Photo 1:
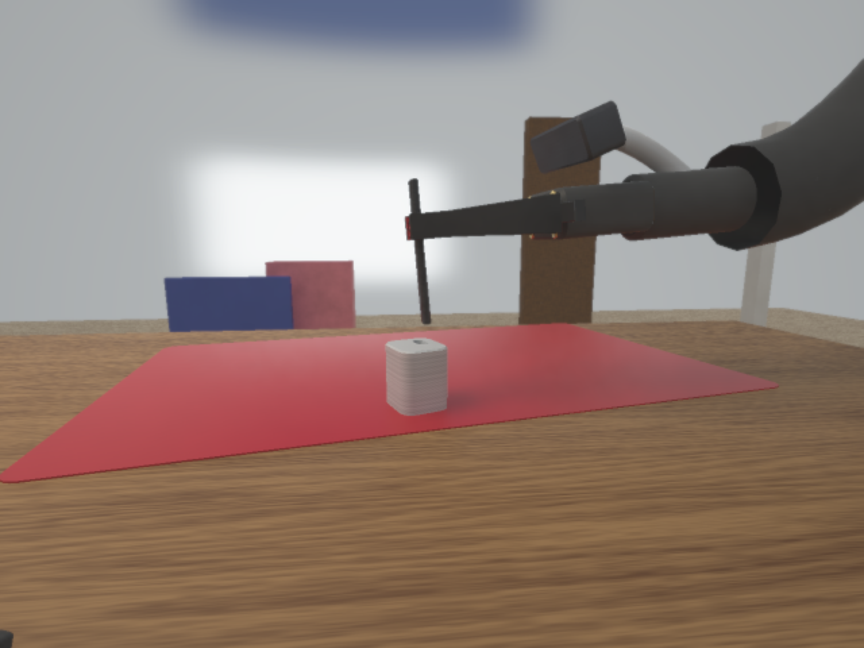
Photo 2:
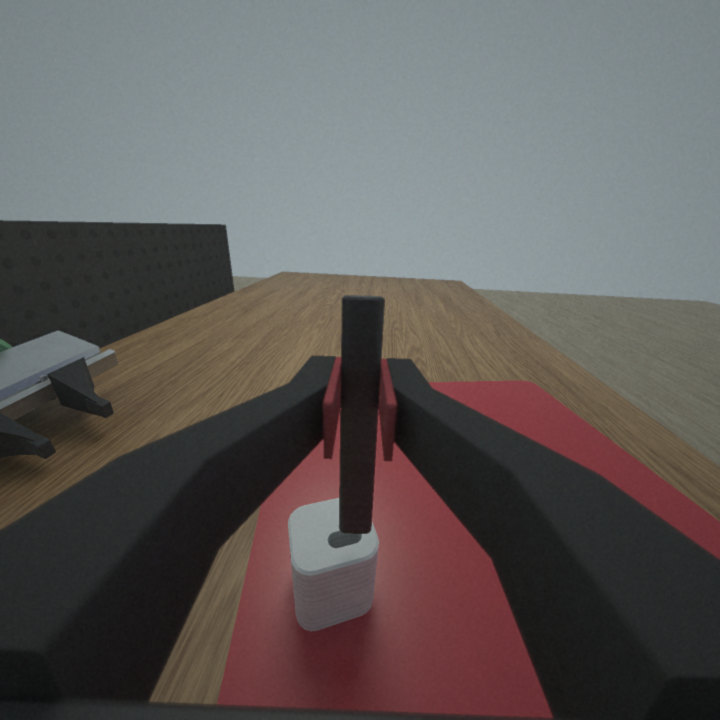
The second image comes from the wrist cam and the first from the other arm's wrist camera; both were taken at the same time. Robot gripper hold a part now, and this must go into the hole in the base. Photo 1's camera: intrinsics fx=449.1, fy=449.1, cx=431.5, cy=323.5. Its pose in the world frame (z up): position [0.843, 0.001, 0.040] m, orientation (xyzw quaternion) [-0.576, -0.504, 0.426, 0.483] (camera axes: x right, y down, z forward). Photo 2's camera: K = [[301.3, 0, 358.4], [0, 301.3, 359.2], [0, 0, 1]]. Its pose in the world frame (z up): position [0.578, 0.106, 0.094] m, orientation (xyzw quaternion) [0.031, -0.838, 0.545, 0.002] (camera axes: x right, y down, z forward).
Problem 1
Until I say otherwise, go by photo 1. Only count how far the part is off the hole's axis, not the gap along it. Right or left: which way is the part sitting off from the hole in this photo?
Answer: right

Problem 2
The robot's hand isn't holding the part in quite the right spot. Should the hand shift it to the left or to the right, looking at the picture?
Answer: It should shift it to the left.

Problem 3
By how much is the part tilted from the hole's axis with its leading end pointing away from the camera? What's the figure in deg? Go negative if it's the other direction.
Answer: 1

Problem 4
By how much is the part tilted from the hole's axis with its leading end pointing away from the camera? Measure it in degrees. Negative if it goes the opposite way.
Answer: 1

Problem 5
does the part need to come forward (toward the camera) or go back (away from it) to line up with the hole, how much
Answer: forward, 4.3 mm

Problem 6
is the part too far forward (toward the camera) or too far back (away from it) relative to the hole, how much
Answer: too far back, 4.3 mm

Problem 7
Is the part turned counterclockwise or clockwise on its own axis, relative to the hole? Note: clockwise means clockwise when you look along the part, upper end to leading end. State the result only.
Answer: Clockwise

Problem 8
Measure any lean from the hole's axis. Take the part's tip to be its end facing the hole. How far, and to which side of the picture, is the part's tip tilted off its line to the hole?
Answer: 5° to the right

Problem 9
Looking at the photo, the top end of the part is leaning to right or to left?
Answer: left
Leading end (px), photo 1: (426, 323)
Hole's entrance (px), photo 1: (420, 342)
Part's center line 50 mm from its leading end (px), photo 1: (418, 238)
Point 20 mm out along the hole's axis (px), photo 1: (420, 308)
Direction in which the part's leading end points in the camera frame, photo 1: [0.09, 0.98, 0.19]
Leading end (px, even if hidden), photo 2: (355, 528)
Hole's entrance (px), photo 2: (345, 537)
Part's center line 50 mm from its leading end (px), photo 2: (359, 404)
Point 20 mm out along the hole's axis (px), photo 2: (346, 500)
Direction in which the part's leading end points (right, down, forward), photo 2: [-0.03, 0.95, 0.32]
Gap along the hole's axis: 10.7 mm
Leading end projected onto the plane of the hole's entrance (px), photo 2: (354, 548)
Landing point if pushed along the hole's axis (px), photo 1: (426, 340)

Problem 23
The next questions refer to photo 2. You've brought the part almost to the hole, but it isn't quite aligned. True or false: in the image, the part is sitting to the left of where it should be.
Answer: False

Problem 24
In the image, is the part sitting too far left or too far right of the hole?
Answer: Right

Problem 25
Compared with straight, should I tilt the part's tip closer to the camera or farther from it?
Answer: Farther from the camera.
